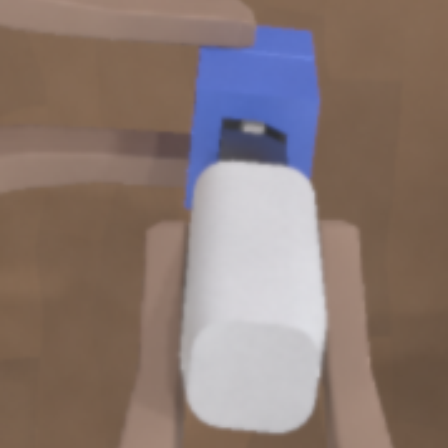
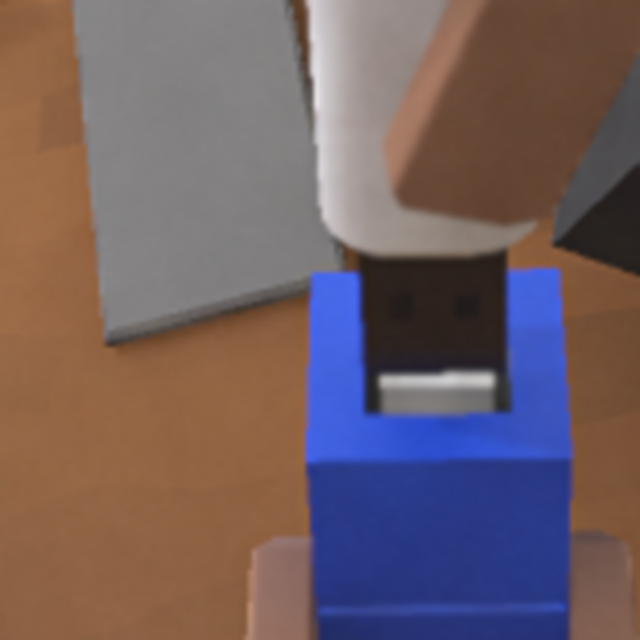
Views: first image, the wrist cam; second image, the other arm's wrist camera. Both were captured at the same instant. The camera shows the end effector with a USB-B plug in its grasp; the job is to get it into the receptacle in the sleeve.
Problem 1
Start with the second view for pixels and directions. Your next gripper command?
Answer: It's lined up and straight, so push it straight in.
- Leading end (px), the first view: x=251, y=164
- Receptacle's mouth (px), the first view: x=251, y=154
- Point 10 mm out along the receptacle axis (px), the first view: x=251, y=193
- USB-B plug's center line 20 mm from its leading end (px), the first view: x=252, y=249
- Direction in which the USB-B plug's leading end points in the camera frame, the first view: [0.01, -0.21, 0.98]
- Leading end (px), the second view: x=434, y=327
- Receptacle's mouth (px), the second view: x=436, y=361
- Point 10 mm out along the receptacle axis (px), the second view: x=434, y=238
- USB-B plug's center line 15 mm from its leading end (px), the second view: x=430, y=134
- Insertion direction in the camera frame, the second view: [0.03, 0.80, 0.61]
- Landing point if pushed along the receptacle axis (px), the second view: x=435, y=361
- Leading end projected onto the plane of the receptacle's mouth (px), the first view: x=251, y=154
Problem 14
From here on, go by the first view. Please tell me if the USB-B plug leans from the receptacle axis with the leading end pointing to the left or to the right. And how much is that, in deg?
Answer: 0°
